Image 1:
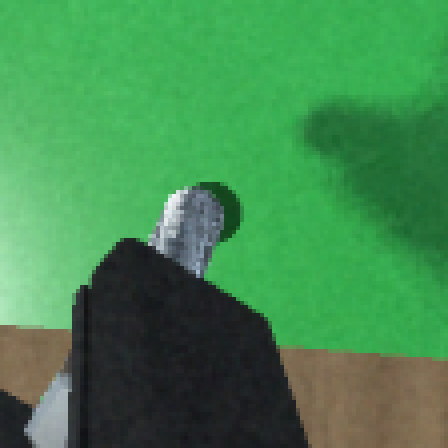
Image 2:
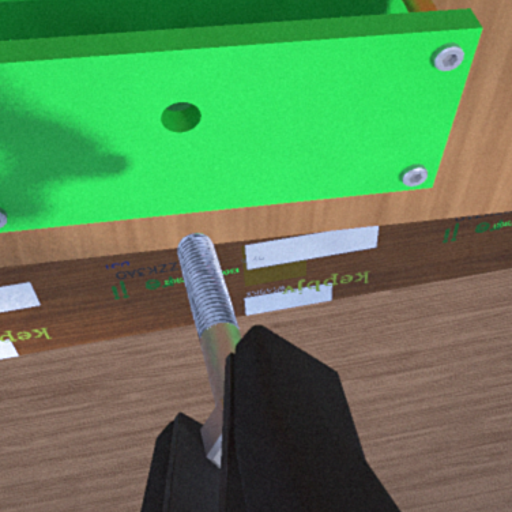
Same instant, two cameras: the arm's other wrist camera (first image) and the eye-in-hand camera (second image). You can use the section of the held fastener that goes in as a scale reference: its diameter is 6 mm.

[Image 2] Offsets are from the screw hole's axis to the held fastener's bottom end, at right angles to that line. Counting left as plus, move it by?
-1 mm
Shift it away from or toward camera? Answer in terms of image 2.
Toward
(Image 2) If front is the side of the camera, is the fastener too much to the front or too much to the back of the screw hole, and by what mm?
Too much to the back, 3 mm.
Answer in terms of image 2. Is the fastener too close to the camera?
No.
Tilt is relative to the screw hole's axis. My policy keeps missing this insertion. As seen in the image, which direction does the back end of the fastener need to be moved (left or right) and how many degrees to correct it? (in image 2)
Left, 4 degrees
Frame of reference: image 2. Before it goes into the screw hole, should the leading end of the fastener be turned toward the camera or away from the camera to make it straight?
toward
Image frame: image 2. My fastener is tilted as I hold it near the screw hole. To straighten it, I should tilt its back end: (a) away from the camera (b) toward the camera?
a
